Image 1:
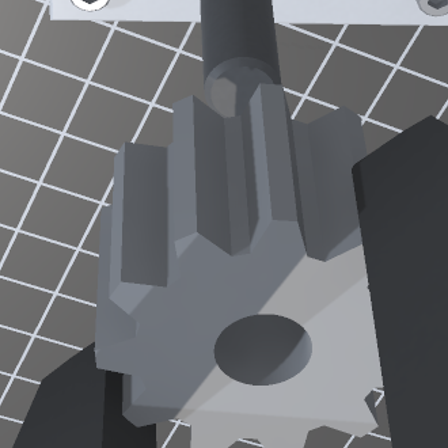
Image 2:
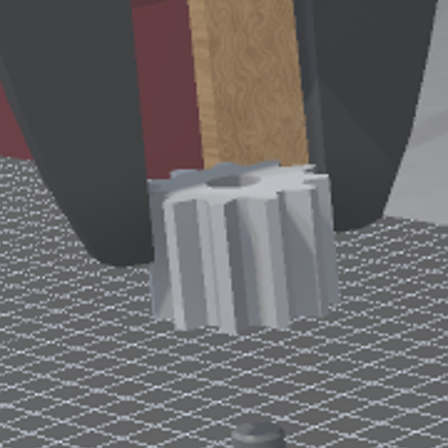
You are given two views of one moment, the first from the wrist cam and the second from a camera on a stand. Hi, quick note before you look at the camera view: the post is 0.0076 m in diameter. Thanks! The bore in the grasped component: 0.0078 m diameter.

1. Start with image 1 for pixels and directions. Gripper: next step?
It's lined up and straight, so push it straight on.
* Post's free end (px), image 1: (243, 93)
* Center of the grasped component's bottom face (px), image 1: (252, 209)
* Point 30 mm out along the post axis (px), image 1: (259, 299)
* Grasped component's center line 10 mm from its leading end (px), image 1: (258, 283)
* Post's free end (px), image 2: (257, 428)
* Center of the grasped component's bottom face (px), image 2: (245, 306)
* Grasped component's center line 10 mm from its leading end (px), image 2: (239, 237)
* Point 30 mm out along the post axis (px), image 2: (237, 223)
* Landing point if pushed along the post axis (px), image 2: (257, 428)
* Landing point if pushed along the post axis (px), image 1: (243, 93)
